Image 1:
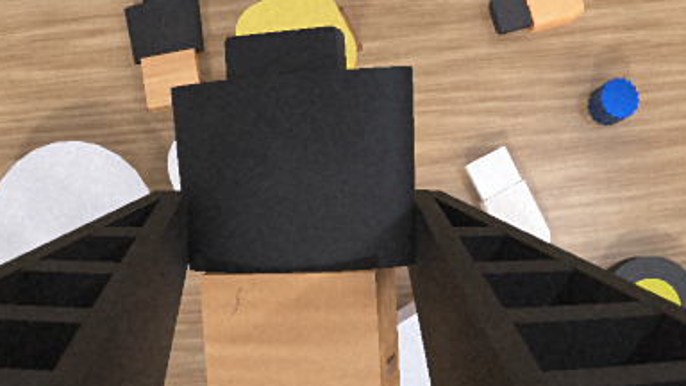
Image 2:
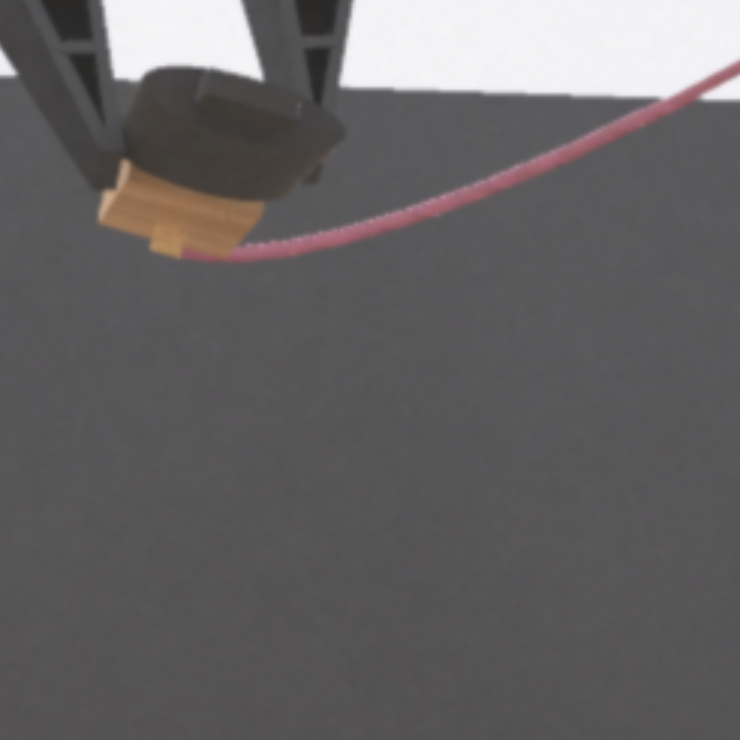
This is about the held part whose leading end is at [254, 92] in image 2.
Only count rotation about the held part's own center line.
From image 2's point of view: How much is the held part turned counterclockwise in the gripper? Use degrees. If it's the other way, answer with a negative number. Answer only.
-17

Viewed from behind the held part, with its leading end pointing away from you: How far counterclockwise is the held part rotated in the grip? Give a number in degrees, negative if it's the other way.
17
